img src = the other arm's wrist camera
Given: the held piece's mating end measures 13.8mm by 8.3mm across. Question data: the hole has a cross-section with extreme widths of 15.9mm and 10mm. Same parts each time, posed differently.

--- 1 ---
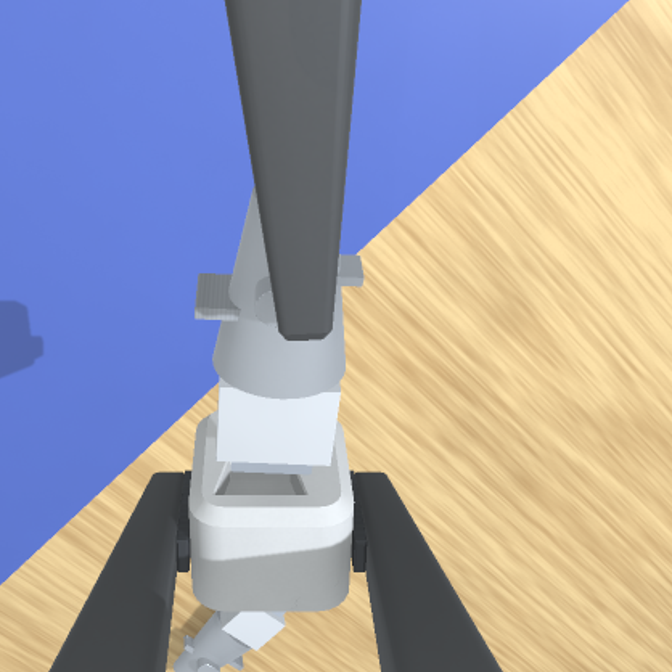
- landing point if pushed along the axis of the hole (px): [270, 484]
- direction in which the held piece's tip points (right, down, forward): [-0.05, 0.84, 0.54]
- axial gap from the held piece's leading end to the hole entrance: 6.3 mm

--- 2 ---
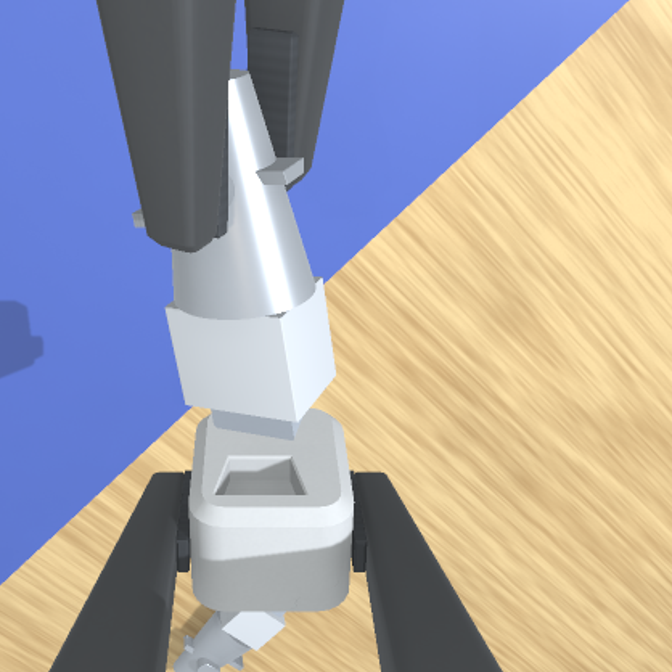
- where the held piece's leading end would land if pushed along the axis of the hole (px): [265, 539]
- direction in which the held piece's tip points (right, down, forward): [0.16, 0.93, 0.34]
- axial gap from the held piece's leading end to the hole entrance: 23.6 mm

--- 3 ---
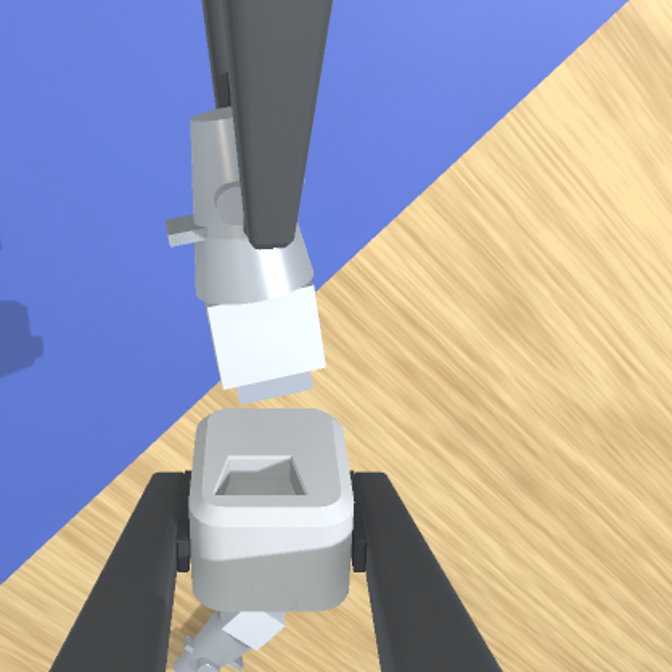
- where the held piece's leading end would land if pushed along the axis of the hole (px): [272, 433]
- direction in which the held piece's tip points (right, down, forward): [0.16, 0.93, 0.33]
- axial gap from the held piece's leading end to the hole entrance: 10.7 mm

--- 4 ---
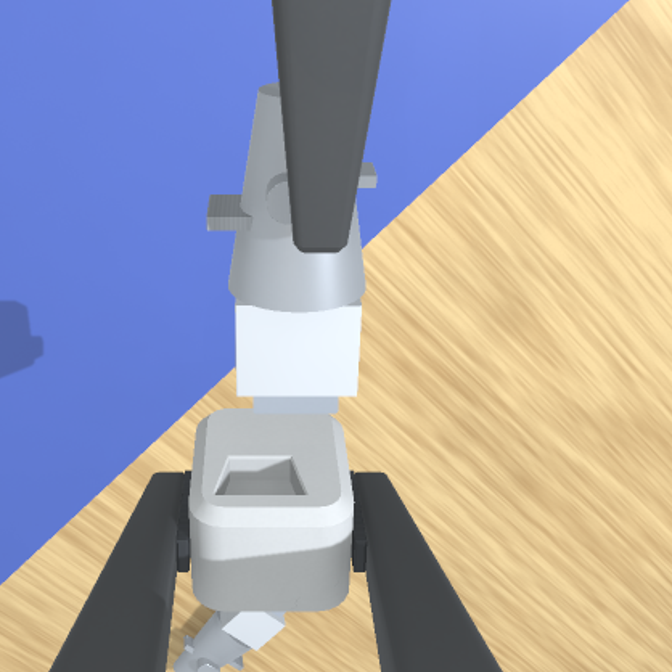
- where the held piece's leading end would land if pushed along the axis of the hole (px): [292, 491]
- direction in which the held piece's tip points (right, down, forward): [0.00, 0.91, 0.41]
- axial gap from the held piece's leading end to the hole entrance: 19.3 mm

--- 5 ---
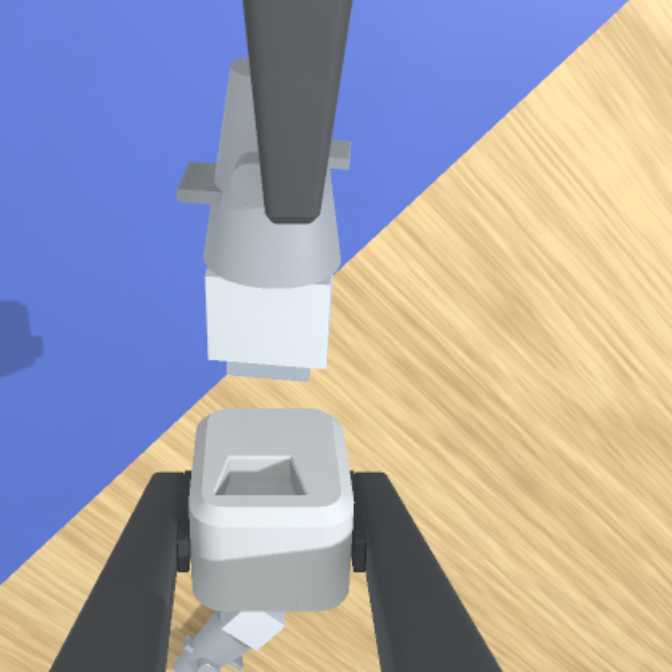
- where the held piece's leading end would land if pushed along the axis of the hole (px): [270, 474]
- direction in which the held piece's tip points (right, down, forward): [0.00, 0.85, 0.52]
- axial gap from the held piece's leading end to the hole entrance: 23.5 mm

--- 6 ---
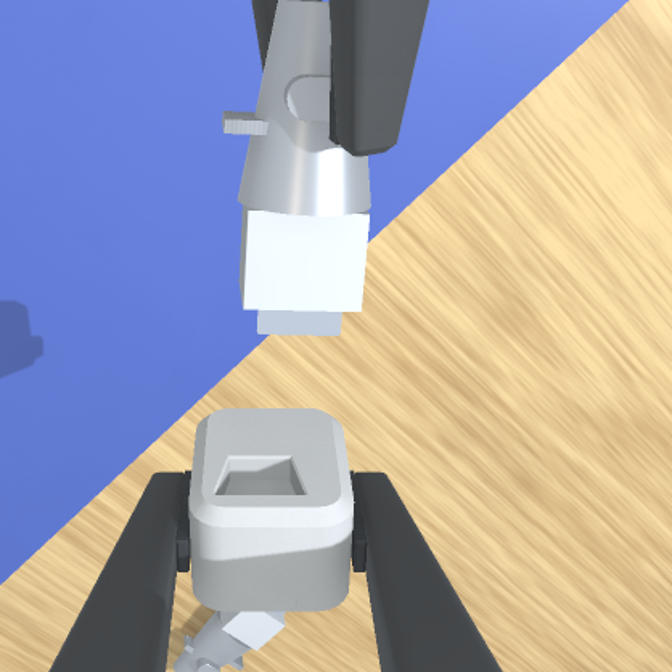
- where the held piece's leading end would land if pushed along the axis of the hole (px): [292, 469]
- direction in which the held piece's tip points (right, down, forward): [-0.05, 0.96, 0.28]
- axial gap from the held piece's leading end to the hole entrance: 29.9 mm

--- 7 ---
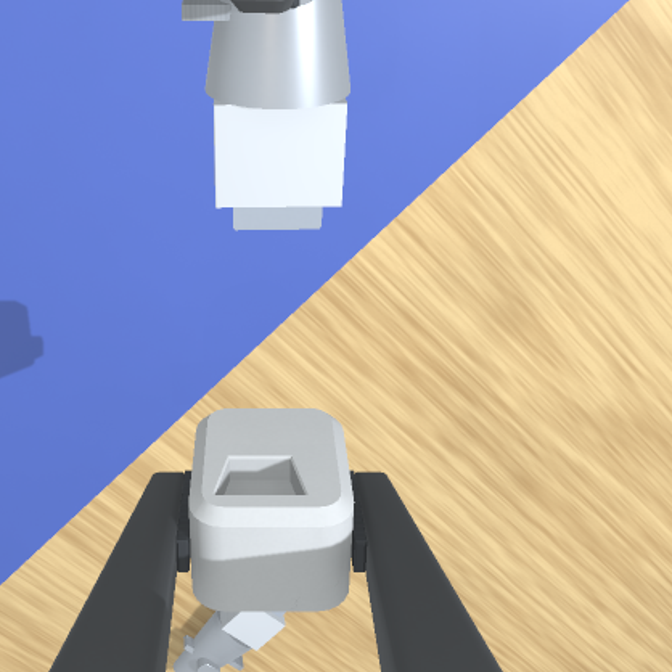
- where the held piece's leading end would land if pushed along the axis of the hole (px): [273, 466]
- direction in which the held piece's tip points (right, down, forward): [0.00, 0.88, 0.48]
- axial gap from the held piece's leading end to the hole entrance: 49.3 mm

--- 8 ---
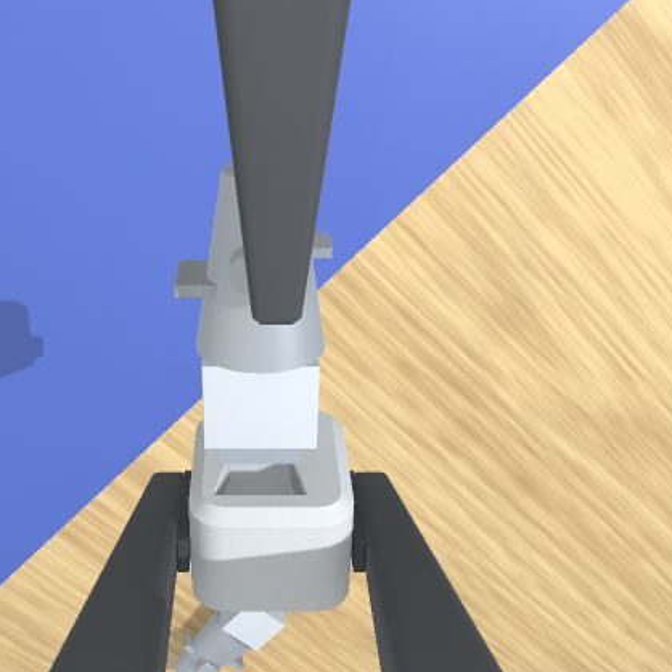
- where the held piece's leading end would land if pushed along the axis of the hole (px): [260, 474]
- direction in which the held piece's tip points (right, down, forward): [0.00, 0.91, 0.41]
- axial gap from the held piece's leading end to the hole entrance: 5.7 mm
